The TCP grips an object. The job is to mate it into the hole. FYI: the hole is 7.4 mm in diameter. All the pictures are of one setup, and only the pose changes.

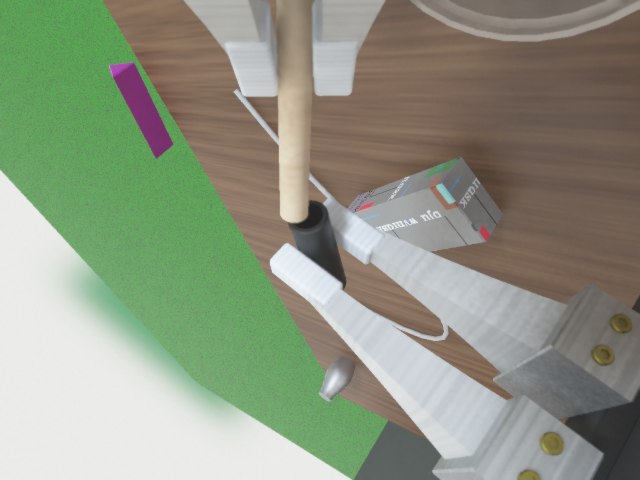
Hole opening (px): [307, 215]

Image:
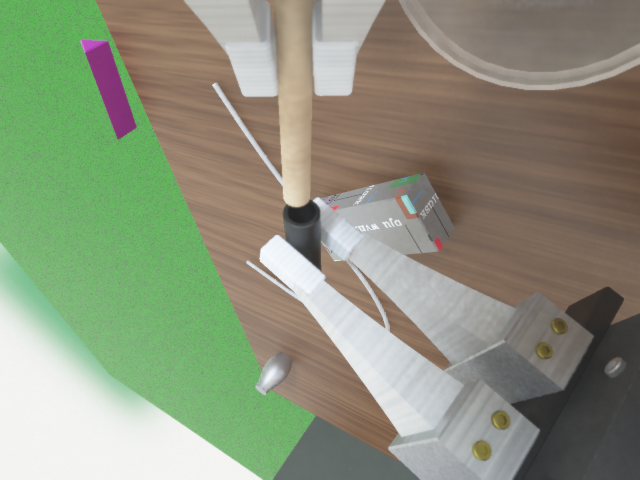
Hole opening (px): [301, 211]

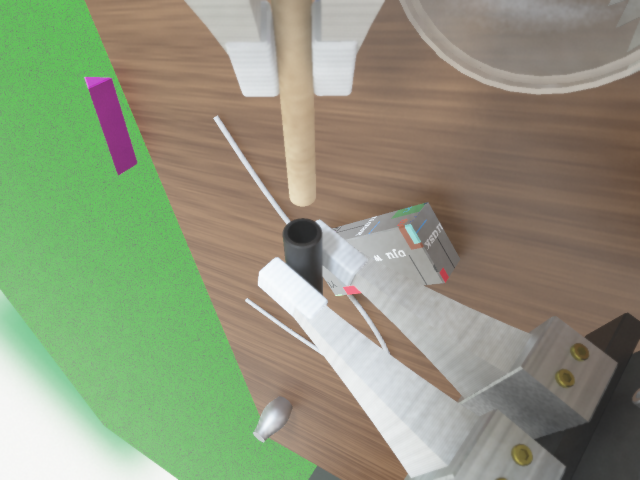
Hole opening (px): [302, 232]

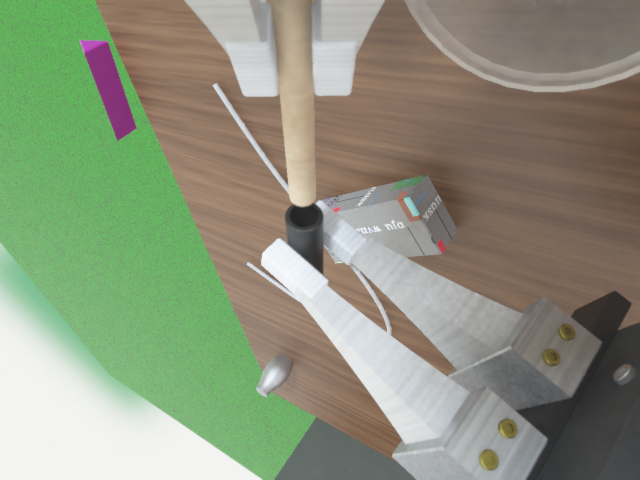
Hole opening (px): [304, 215]

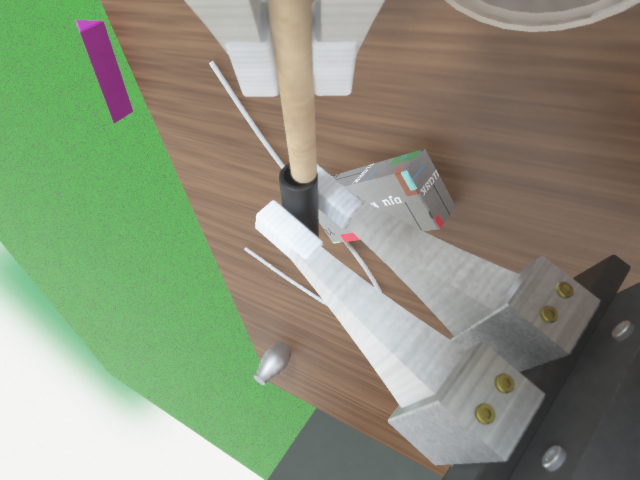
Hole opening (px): [298, 175]

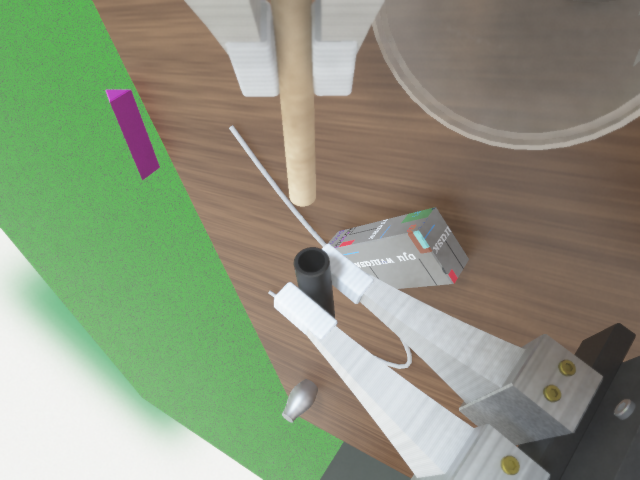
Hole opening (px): [311, 261]
